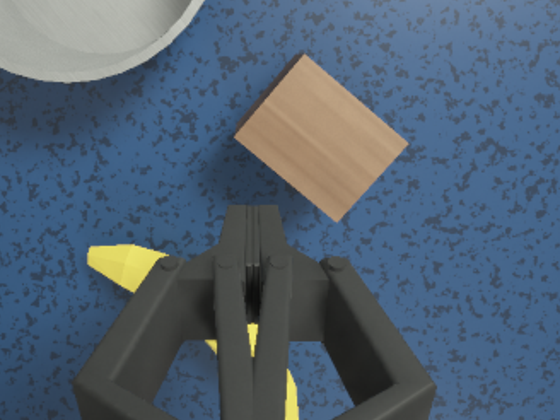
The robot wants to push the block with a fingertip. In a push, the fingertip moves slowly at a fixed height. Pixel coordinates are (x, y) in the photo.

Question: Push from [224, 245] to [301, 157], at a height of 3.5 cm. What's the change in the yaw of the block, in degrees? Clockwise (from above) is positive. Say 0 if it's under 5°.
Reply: 0
